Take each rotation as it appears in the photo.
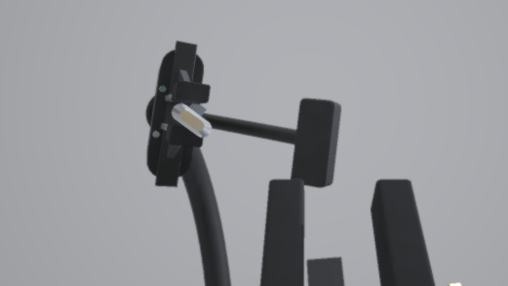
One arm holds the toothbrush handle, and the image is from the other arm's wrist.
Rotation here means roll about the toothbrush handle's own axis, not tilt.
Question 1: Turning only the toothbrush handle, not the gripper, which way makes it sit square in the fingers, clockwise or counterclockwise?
counterclockwise
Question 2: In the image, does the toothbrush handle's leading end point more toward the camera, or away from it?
toward
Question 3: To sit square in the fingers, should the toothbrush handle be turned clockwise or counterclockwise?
counterclockwise
